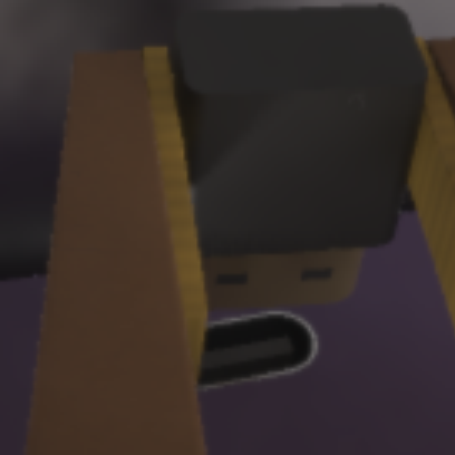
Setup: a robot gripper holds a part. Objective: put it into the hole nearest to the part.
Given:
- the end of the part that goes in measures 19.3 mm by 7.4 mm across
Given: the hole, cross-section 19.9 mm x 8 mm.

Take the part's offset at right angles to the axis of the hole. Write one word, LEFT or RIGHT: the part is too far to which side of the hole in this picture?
RIGHT
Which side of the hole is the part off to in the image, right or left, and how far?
Right, 3.1 mm
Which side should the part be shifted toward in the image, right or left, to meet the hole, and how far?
Left, 3.1 mm
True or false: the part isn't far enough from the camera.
False
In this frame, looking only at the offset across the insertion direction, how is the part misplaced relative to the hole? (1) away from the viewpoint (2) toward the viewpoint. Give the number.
1
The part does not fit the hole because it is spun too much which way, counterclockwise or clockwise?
clockwise
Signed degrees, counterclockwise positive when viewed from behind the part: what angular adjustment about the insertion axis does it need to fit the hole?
+9
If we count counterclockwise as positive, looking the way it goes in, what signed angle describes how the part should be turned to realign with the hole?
9°
